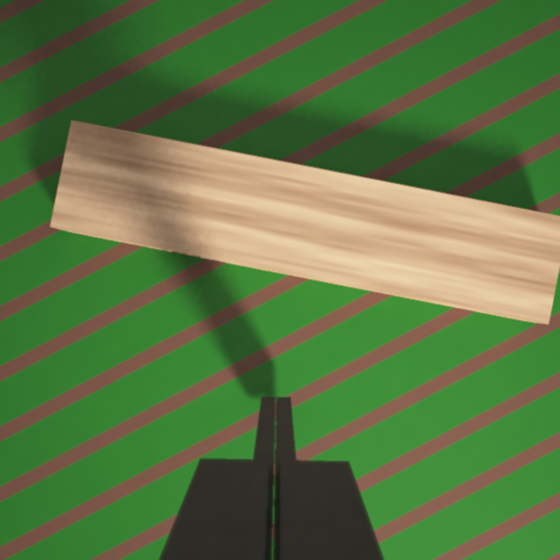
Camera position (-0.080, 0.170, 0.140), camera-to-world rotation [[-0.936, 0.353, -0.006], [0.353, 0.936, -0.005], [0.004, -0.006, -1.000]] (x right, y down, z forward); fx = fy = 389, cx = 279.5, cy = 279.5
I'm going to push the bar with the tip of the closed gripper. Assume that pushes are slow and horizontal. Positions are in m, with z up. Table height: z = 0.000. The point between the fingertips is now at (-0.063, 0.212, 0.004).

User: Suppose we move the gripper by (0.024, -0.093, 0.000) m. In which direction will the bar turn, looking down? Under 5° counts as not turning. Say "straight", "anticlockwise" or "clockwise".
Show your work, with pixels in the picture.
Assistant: The push goes from (275, 410) to (117, 184).
In the picture, it goes mostly up.
The center of mass is at (308, 225).
The push's line passes left of the center of mass.
Pushing up, left of the center of mass, turns it clockwise.
Answer: clockwise
